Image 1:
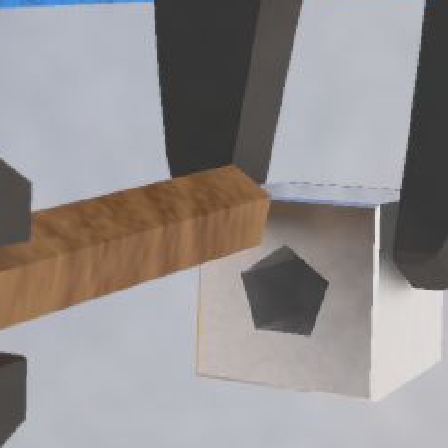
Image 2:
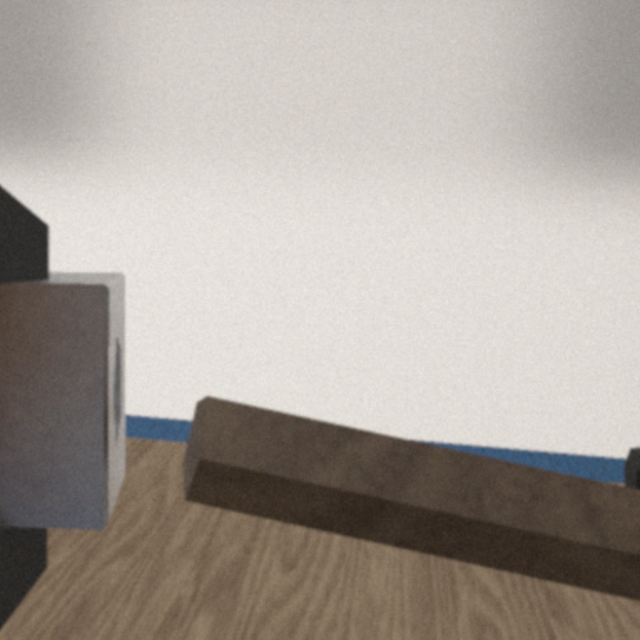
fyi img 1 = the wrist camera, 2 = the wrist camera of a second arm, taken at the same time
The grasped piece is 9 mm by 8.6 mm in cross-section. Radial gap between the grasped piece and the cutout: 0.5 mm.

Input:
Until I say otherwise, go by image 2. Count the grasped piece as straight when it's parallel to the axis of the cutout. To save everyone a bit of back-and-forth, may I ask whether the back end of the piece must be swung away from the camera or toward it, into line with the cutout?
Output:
Toward

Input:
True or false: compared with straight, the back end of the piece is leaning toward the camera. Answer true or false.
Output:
false

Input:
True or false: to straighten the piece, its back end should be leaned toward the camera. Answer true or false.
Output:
true

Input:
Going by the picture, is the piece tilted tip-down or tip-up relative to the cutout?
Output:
tip-up

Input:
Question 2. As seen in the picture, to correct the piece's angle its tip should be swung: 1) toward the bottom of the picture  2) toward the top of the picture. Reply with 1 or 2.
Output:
1

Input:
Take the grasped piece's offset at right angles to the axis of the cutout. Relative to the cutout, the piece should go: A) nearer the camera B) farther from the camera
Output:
B

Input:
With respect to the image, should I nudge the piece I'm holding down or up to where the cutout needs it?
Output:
up

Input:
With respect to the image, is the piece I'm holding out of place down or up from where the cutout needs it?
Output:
down

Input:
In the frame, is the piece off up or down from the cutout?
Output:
down
